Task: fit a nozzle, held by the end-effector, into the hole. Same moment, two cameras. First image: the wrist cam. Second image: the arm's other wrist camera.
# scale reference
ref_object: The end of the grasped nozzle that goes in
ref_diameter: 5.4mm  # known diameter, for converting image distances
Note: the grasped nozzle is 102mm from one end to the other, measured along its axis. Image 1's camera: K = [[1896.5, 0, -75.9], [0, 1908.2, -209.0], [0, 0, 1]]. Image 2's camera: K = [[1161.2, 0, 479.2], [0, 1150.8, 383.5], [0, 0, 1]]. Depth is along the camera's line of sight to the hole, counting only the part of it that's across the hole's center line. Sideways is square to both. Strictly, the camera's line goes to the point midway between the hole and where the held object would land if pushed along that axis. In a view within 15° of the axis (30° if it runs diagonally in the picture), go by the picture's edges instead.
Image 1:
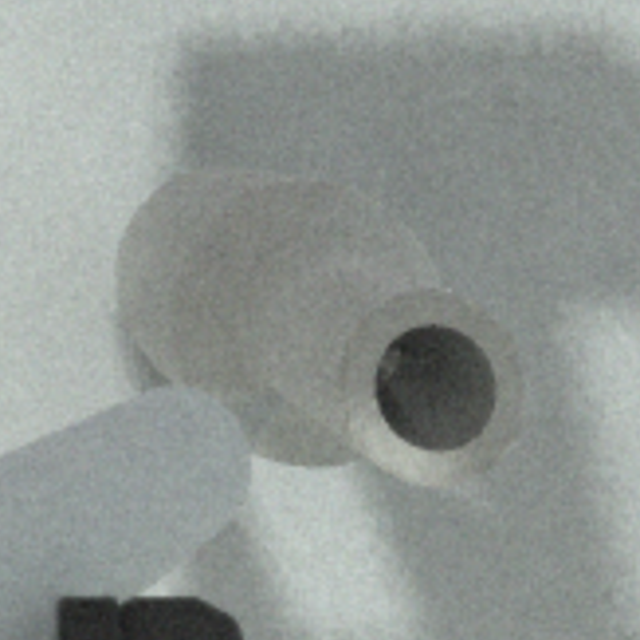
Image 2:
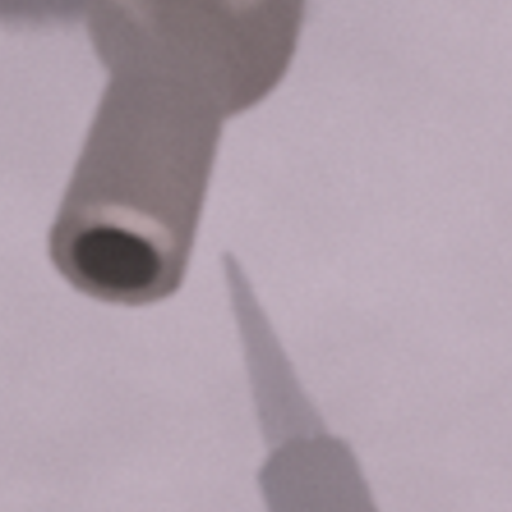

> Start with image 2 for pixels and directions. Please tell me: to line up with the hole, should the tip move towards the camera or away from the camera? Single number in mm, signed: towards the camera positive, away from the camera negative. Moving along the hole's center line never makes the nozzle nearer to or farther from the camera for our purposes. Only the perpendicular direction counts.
-4.7
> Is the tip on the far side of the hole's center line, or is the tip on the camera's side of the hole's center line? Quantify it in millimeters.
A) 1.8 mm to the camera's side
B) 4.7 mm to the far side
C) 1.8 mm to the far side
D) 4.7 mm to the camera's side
D
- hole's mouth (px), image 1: (435, 388)
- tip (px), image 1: (277, 401)
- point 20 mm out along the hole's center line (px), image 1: (530, 437)
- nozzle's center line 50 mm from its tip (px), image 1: (45, 542)
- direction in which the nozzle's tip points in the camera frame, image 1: [0.37, 0.17, 0.91]
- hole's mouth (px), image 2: (116, 259)
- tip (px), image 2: (227, 255)
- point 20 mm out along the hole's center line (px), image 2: (65, 421)
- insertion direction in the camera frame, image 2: [0.00, -0.74, 0.67]
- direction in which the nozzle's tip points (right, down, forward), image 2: [-0.37, -0.70, 0.62]
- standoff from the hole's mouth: 0.3 mm
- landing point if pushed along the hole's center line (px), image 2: (228, 253)
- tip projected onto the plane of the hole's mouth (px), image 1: (276, 401)
